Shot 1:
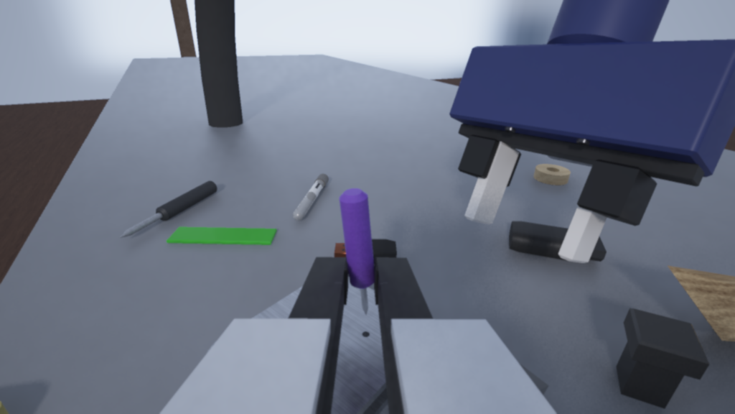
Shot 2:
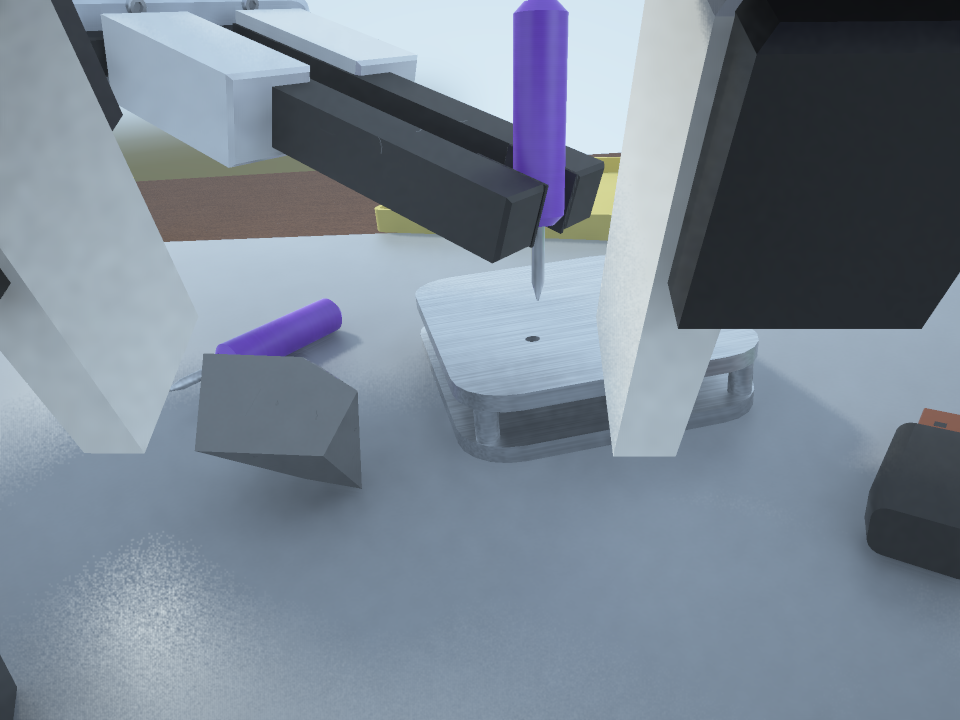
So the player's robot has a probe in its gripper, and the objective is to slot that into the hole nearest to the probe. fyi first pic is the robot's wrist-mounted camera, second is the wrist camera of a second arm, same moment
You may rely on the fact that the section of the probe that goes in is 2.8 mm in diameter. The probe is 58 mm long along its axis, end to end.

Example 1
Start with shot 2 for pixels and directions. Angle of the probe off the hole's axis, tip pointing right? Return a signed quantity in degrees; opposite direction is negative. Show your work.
Tip at (537, 300)
50 mm back along its center line: (540, 49)
If it were straight, that would be at (523, 49)
The difference has a component of 16.7 px right
At about 5.28 px/mm, that's 16.7 / 5.28 = 3.2 mm
Its rear end leans asin(3.2 / 50) = 4° that way, so its tip points left
Final answer: -4

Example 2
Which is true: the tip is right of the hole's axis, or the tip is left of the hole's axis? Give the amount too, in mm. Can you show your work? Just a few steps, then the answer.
Tip at (537, 300), hole at (532, 338)
Gap along the axis ≈ 9.4 mm
Pushed straight in, it lands at (539, 340)
Its miss has a component of 7.2 px right
Scale that way ≈ 4.46 px/mm
Offset = 7.2 / 4.46 = 1.6 mm
Final answer: 1.6 mm right

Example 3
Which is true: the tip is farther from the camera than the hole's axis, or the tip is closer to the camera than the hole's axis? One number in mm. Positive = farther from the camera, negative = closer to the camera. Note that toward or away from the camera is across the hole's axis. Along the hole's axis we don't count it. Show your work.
Shot 2: tip at (537, 300), hole at (532, 338)
Shot 1: tip at (366, 314), hole at (365, 334)
Let g be the gap along the axis, d the offset away from shot 2's camera, and s the offset to the right in shot 2
s ≈ 1.6 mm
In shot 2 it looks 8.2 mm out along the axis: 0.92 g + 0.39 d = 8.2
In shot 1 it looks 0.0 mm across the axis (right is positive): -0.82 d - 0.58 s = 0.0
Solving: g = 9.4 mm, d = -1.1 mm
Final answer: -1.1
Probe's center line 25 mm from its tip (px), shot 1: (361, 267)
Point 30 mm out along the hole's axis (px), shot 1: (366, 279)
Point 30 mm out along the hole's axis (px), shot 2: (524, 205)
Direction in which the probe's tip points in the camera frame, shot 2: [0.02, 0.93, 0.36]
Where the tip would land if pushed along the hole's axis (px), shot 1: (365, 330)

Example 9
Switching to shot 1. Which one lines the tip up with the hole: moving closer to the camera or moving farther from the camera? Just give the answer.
Closer

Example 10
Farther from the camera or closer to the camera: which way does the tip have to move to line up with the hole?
Closer
